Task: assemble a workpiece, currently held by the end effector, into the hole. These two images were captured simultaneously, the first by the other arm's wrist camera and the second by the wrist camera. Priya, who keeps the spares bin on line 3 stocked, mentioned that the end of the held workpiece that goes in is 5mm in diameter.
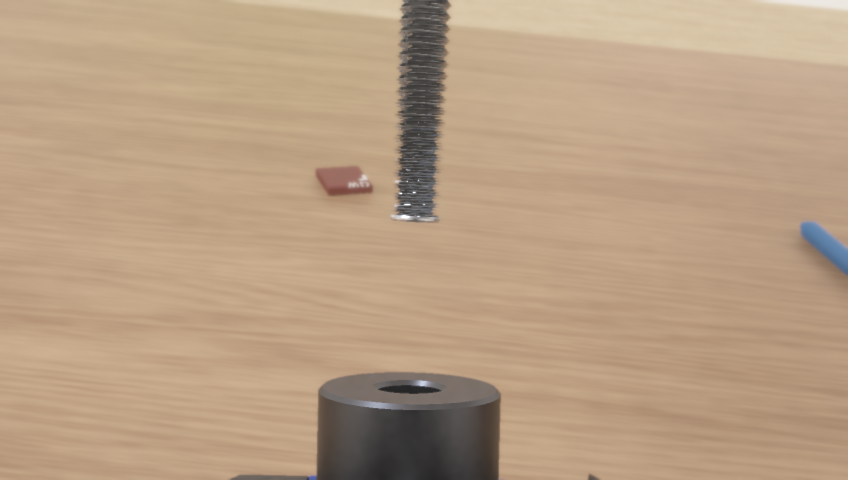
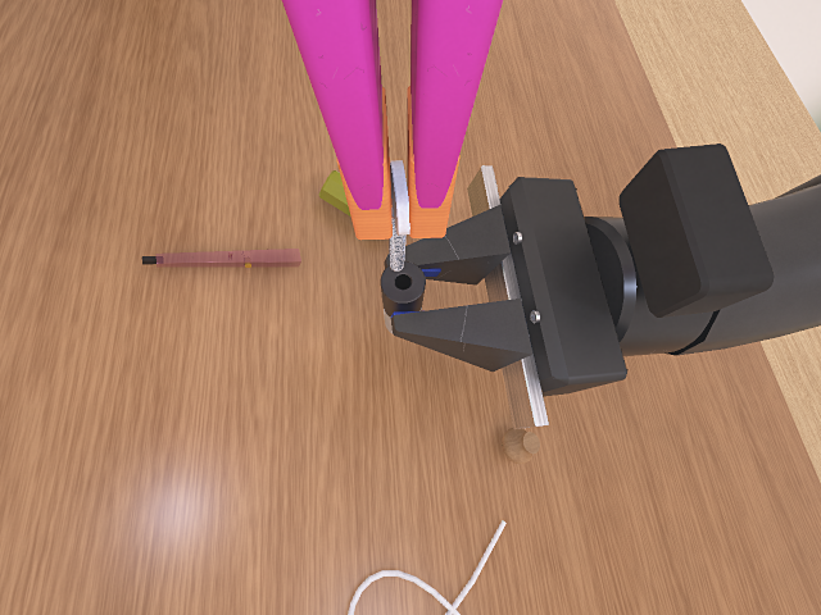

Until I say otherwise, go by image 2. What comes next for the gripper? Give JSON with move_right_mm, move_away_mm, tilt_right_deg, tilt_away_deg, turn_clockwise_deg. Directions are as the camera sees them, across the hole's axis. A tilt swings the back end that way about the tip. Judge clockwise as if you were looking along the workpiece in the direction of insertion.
{"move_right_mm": 2.2, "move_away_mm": 0.2, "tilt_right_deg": -1, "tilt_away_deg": -2, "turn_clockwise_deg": 0}
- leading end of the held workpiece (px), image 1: (415, 221)
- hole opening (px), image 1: (409, 386)
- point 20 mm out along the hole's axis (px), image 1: (414, 171)
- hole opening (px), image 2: (403, 281)
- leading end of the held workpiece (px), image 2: (396, 265)
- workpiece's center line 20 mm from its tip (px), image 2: (397, 235)
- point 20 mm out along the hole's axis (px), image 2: (403, 258)
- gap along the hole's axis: 15.3 mm
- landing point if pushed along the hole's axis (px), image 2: (397, 281)
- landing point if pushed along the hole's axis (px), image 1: (411, 382)
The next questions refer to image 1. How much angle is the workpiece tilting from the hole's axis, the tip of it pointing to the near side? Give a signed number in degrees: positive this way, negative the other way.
-1
